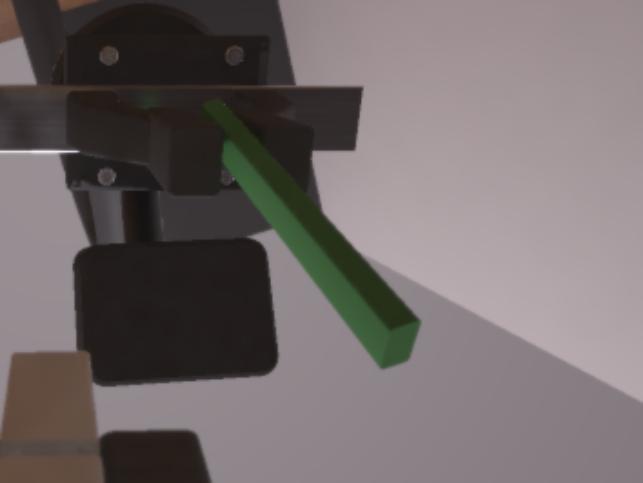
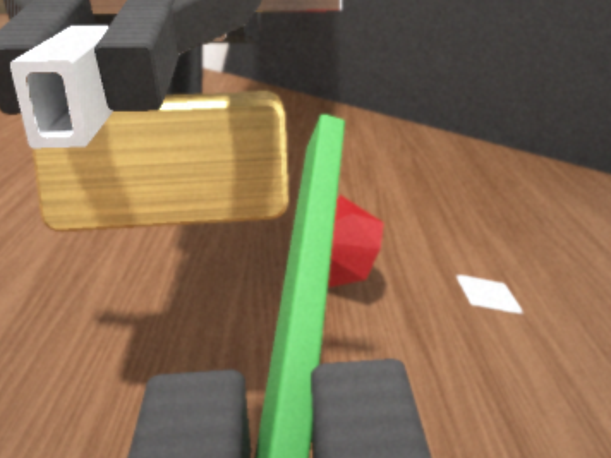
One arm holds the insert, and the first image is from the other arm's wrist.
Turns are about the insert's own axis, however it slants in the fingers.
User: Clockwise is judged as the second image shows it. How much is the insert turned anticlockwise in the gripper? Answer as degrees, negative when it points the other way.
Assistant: -14
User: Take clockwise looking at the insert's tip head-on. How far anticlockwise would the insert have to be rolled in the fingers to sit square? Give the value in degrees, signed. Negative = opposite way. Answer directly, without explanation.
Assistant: -14
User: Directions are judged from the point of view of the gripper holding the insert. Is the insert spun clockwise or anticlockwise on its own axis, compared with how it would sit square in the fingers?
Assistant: clockwise
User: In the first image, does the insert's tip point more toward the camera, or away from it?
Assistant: toward
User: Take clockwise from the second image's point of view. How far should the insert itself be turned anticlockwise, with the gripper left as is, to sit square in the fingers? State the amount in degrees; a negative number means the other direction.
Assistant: 14
